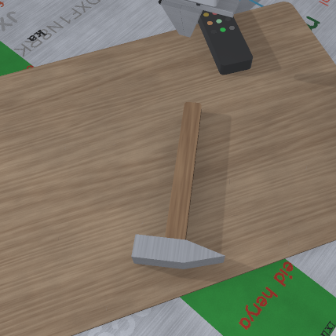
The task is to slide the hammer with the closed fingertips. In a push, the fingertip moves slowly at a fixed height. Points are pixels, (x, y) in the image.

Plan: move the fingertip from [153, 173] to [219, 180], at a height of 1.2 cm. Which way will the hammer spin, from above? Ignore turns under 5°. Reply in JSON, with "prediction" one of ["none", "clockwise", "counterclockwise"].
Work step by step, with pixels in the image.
In the image, it goes mostly right.
The center of mass is at [172, 242].
The push's line passes above the center of mass.
Pushing right, above the center of mass, turns it clockwise.
Answer: {"prediction": "clockwise"}
